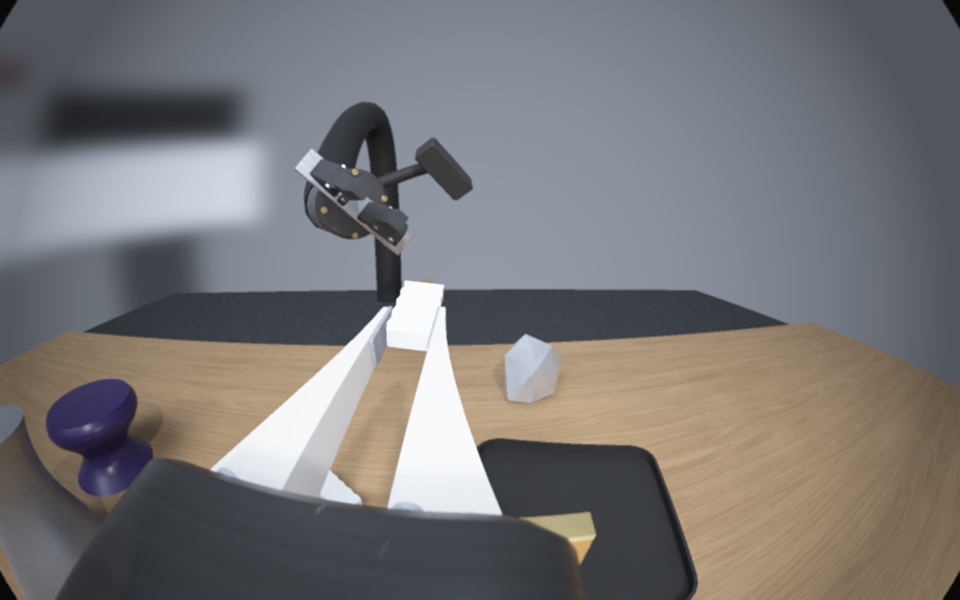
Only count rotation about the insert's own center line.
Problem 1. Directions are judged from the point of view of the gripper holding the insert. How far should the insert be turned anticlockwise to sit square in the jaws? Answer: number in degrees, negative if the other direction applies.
7
